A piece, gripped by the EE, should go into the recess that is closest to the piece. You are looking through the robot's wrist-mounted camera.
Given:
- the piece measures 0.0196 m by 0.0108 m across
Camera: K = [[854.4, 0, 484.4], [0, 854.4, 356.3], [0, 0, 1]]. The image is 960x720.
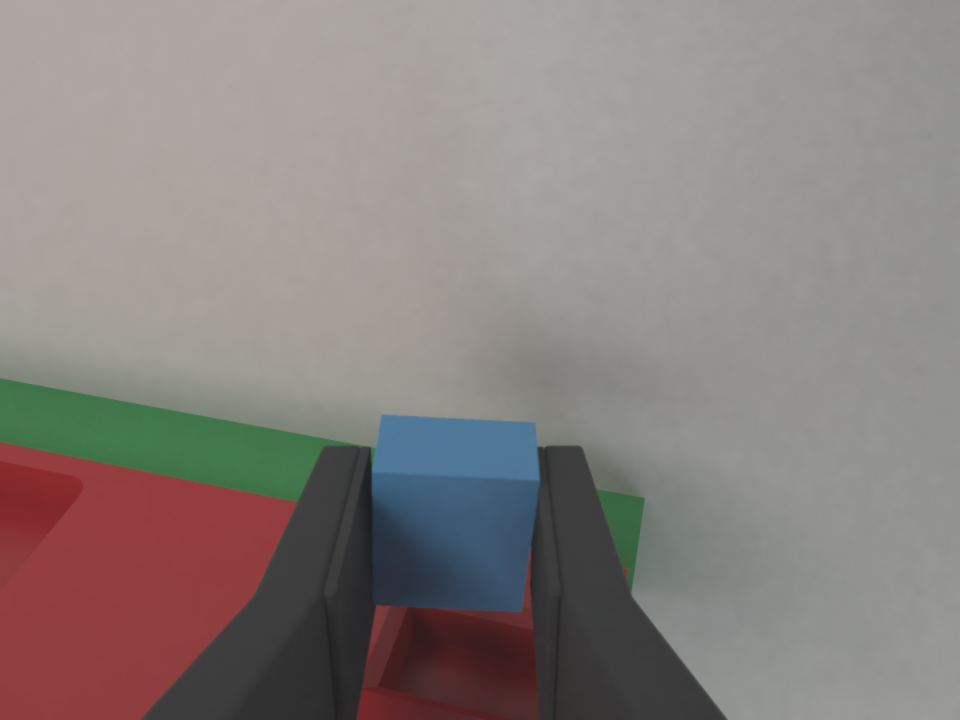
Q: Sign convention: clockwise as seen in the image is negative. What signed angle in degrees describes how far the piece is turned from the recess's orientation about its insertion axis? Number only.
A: 14
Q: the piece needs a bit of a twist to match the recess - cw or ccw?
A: cw
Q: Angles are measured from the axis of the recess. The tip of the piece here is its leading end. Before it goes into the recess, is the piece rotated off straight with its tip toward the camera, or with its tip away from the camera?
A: It's rotated with its tip toward the camera.
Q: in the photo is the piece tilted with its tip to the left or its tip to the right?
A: left
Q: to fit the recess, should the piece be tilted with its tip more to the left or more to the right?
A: right
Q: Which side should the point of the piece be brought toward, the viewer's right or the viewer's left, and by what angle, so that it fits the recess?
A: The viewer's right, 4°
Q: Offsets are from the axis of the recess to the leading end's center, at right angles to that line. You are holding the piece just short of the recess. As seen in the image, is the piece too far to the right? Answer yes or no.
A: No
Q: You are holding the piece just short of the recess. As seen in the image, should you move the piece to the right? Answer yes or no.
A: Yes
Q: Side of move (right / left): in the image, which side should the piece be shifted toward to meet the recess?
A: Right
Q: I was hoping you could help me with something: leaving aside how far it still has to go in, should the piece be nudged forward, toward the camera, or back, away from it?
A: forward
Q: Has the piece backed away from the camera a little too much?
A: Yes
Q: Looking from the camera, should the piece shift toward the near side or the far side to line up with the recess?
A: Near side
